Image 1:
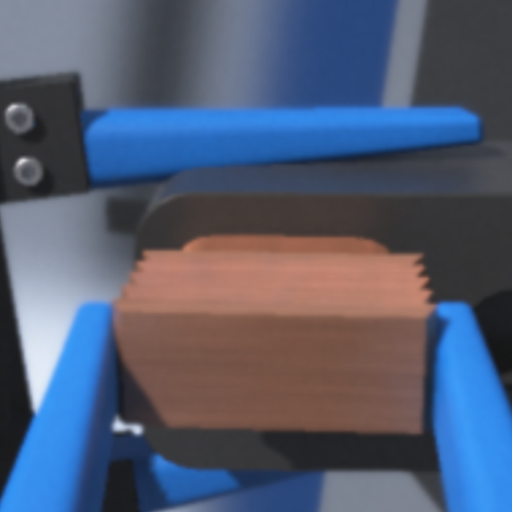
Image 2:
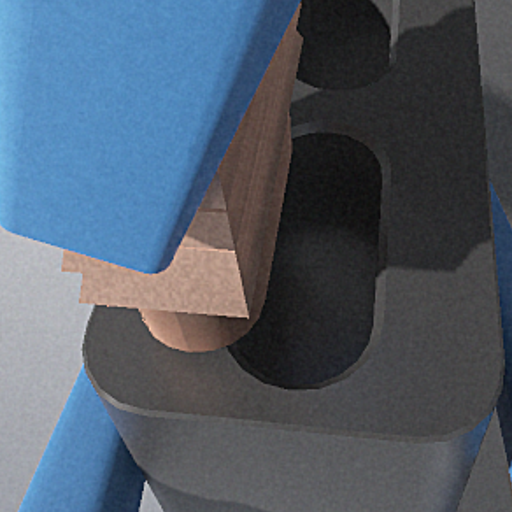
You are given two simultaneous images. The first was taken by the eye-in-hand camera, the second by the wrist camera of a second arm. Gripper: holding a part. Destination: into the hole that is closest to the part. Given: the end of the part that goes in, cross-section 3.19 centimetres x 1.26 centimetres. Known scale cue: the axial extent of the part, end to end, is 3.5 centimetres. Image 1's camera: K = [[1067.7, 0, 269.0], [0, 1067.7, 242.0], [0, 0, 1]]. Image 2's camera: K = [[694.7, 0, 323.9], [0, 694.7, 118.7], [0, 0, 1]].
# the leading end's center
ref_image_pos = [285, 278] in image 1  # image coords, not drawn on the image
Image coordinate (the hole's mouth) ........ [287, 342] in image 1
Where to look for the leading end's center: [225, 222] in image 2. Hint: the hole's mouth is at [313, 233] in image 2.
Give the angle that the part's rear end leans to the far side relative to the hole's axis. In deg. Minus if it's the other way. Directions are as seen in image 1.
0
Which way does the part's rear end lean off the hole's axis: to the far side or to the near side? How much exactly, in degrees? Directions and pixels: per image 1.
0°
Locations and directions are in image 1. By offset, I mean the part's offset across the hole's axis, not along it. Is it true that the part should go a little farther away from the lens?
Yes
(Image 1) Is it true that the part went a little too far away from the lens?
No
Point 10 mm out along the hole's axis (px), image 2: [310, 175]
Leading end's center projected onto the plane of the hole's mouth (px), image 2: [226, 228]
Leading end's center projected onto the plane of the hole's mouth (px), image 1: [285, 275]
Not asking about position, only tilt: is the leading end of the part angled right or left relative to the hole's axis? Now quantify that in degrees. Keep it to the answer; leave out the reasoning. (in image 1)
Right, 2°
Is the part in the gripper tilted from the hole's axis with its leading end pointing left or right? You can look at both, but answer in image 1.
Right
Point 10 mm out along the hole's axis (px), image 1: [286, 369]
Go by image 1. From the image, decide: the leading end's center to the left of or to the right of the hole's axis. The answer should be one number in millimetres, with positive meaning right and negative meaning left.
-0.3
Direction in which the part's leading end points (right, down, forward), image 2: [0.02, 0.69, 0.73]
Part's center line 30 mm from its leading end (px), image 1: [274, 356]
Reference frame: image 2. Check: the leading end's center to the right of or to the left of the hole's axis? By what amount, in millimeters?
Left, 9.6 mm
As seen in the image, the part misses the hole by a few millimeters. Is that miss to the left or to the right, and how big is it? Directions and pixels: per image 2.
To the left, 9.6 mm
